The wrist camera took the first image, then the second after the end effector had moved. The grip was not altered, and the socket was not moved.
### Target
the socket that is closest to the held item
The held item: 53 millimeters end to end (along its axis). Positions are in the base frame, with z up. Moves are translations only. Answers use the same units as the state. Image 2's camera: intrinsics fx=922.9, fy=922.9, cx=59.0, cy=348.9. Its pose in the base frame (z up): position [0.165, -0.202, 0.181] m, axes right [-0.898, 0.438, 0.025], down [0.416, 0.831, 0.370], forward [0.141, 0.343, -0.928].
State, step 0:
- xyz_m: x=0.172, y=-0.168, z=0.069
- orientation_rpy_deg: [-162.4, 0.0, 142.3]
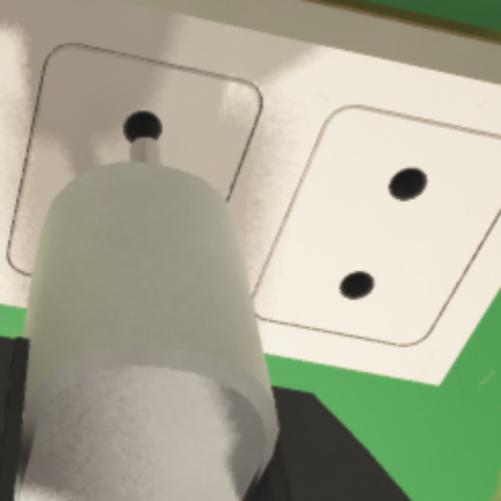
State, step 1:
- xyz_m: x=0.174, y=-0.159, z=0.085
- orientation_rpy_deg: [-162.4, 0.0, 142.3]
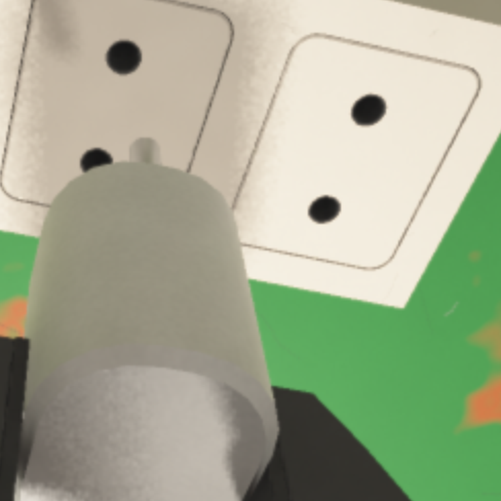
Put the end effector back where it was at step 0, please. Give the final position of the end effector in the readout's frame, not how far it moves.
x=0.172, y=-0.168, z=0.069
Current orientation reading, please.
[-162.4, 0.0, 142.3]
